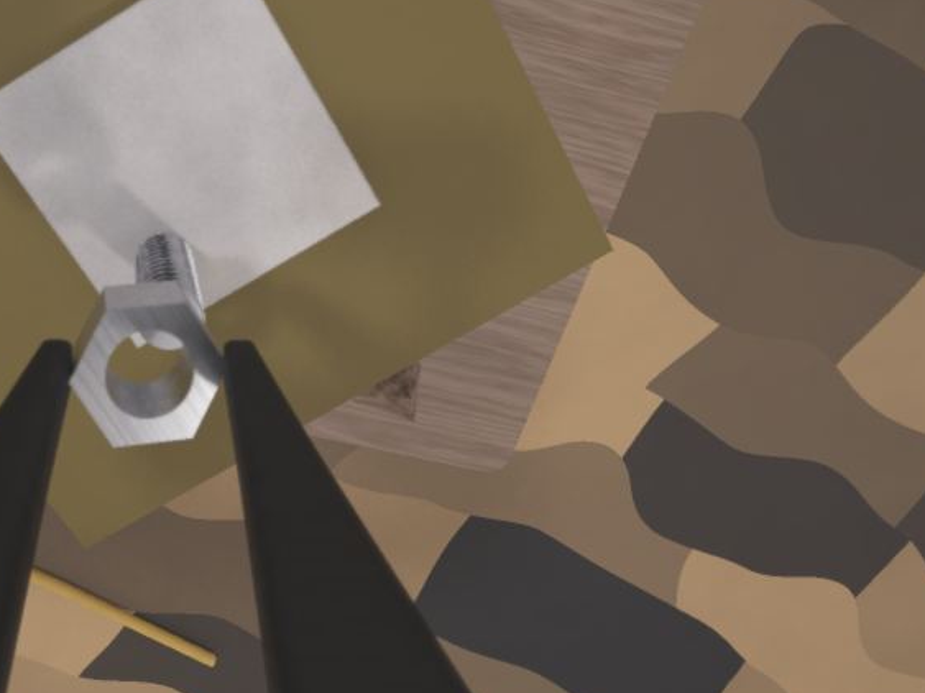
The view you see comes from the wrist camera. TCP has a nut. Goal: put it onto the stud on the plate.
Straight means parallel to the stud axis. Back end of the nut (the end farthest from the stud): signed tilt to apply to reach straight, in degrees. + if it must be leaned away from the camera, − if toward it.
9°
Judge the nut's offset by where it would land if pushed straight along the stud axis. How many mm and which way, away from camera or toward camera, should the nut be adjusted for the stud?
1.7 mm away from the camera.
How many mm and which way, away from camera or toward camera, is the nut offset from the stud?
1.7 mm toward the camera.
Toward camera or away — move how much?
1.7 mm away from the camera.
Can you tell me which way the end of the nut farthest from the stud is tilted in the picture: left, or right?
Right
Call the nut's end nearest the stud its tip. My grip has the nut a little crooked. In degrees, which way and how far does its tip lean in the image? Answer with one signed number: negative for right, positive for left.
5°
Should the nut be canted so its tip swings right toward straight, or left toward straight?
Right
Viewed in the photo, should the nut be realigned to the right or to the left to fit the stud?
Right
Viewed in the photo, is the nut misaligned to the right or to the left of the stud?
Left
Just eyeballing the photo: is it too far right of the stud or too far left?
It's too far left.
